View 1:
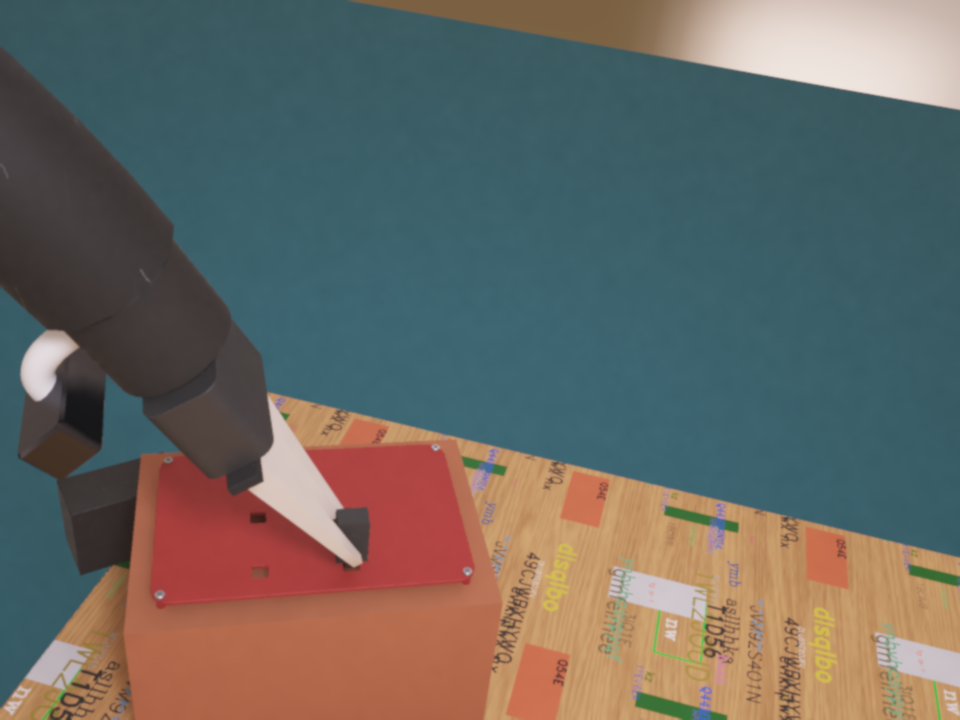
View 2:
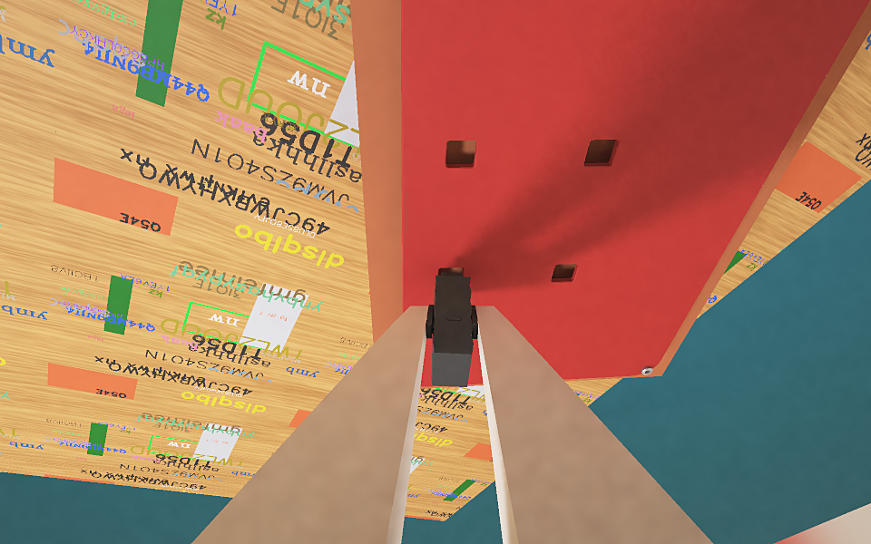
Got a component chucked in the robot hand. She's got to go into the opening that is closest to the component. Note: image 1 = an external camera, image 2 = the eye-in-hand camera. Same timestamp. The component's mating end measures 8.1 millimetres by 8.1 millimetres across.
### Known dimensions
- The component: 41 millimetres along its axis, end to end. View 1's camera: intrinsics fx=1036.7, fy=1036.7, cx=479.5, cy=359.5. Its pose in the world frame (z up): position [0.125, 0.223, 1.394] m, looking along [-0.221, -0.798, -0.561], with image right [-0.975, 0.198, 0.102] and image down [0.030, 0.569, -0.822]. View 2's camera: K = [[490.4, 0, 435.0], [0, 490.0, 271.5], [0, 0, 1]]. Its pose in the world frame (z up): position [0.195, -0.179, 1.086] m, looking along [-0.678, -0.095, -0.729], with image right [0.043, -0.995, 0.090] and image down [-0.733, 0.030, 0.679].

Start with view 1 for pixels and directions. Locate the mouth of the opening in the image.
(351, 564)
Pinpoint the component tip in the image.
(350, 562)
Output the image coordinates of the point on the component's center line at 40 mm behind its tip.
(353, 517)
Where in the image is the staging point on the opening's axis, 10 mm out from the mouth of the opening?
(351, 552)
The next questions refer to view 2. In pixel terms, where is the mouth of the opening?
(450, 277)
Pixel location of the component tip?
(451, 280)
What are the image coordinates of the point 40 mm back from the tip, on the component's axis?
(451, 367)
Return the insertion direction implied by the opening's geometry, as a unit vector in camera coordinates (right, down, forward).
[-0.09, -0.68, 0.73]
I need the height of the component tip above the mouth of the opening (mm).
2 mm
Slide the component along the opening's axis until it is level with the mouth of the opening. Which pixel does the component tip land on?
(450, 276)
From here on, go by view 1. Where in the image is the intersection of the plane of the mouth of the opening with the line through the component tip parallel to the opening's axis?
(350, 564)
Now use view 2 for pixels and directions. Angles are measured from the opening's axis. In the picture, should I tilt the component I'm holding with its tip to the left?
Yes
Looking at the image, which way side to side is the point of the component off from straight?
Right
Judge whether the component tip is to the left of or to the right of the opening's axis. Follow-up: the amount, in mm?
0 mm
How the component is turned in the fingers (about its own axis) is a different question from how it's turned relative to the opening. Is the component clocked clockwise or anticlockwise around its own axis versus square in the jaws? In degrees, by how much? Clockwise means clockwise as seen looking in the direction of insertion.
clockwise, 4 degrees
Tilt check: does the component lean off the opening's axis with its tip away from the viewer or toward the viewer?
away
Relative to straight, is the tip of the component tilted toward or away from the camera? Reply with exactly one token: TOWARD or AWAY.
AWAY
